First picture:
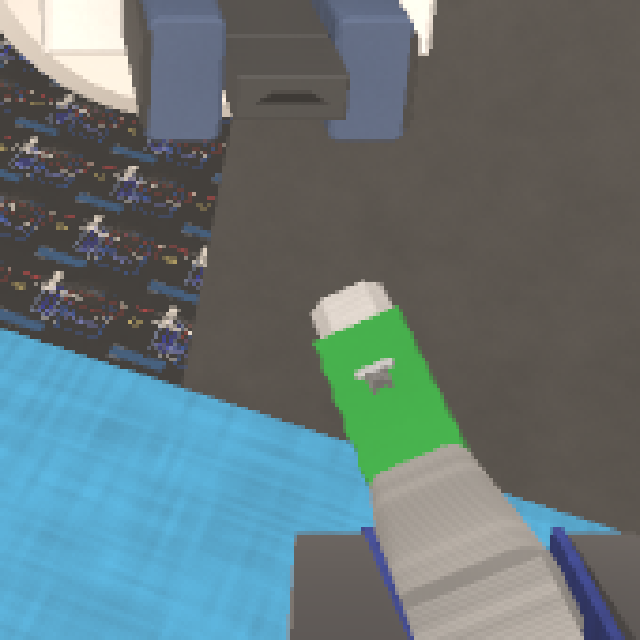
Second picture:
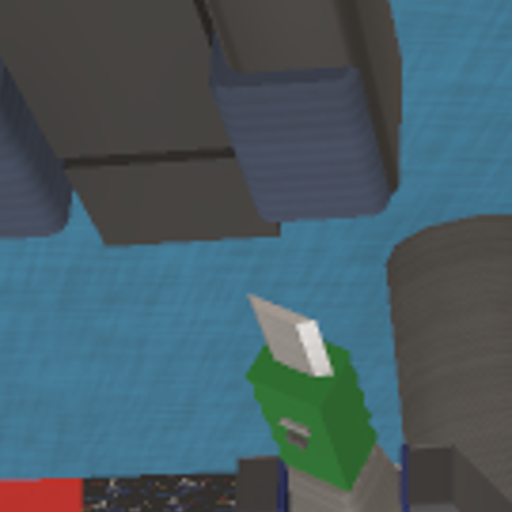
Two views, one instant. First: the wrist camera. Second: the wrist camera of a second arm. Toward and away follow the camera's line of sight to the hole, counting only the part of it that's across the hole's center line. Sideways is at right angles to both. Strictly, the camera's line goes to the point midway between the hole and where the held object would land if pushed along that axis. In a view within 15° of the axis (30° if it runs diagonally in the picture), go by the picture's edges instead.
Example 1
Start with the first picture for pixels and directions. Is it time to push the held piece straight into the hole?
Not yet. Roll the held piece 27° clockwise, as seen from its tail end. Move the held piece 2.7 mm right and 6.3 mm towards the camera. Then push it straight in.
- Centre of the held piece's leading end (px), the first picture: (343, 294)
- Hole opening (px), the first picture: (291, 99)
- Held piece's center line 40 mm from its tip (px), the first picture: (455, 552)
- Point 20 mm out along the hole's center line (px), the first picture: (324, 175)
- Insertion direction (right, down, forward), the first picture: [0.00, -0.38, 0.92]
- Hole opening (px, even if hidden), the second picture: (197, 210)
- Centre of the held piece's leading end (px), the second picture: (278, 311)
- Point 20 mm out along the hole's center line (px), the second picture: (247, 323)
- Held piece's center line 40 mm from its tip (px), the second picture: (341, 479)
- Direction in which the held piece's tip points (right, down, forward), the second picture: [-0.08, -0.64, -0.76]
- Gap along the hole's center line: 32.2 mm
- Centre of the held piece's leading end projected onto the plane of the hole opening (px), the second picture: (205, 132)
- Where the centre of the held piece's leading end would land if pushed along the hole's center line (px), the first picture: (288, 153)
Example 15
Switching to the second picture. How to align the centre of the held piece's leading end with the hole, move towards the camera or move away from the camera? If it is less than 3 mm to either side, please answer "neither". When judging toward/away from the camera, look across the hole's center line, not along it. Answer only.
Towards
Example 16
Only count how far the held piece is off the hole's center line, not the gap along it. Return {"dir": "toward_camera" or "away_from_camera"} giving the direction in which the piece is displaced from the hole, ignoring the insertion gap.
{"dir": "away_from_camera"}
